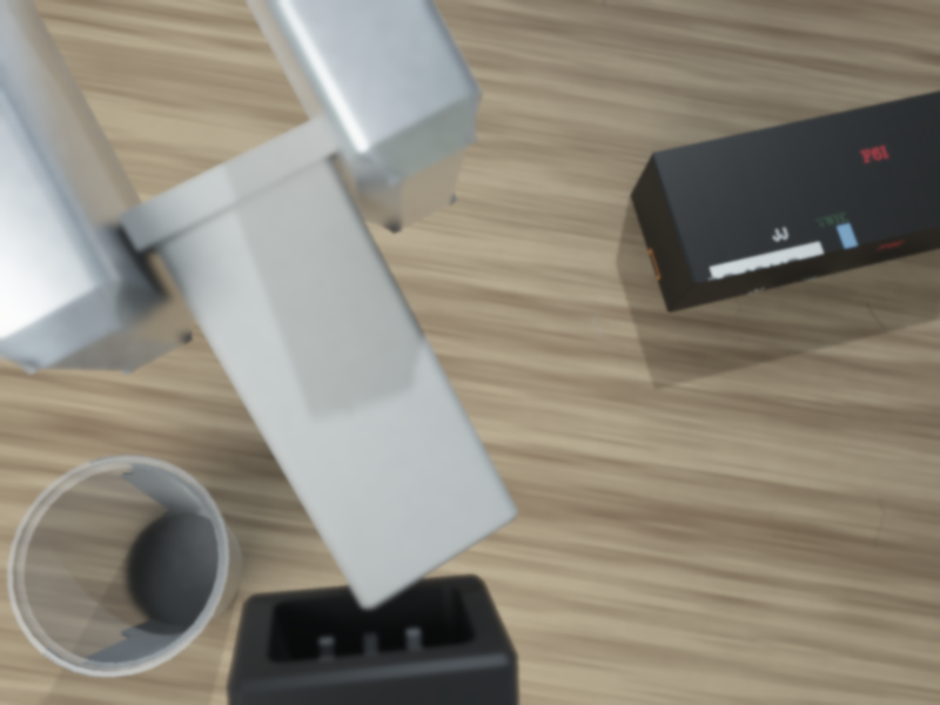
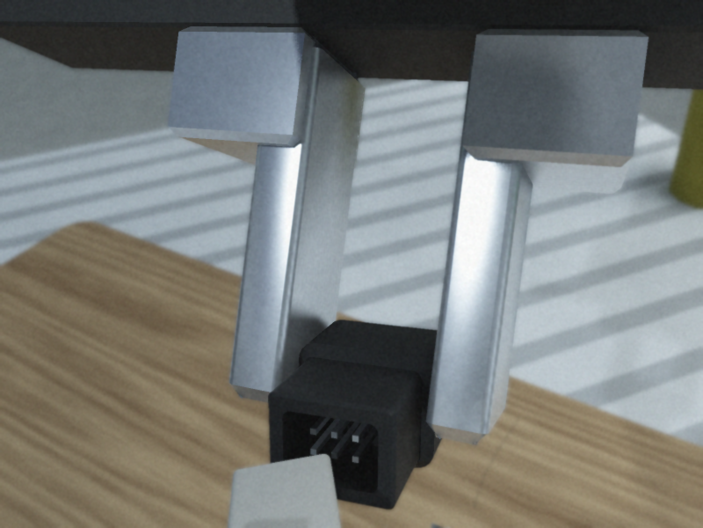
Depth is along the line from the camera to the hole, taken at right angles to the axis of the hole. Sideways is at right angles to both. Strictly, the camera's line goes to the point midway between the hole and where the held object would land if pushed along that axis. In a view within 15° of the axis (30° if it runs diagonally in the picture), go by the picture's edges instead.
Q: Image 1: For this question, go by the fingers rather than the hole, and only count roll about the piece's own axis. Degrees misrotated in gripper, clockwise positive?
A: -8°

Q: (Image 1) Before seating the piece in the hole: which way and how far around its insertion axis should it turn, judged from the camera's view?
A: clockwise 8°

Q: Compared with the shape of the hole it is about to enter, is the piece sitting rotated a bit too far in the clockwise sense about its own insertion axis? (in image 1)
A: No

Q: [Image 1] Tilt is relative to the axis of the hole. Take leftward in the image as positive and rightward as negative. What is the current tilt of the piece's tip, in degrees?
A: -25°

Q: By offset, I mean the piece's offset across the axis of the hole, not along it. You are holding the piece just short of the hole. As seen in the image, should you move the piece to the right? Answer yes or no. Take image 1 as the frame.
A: No

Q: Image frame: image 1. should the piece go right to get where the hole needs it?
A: no

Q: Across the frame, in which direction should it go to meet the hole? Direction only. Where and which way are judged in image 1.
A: left

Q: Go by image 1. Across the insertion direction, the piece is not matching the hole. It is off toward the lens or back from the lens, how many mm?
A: Back from the lens, 4.4 mm.

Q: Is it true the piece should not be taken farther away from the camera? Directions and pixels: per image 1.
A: Yes
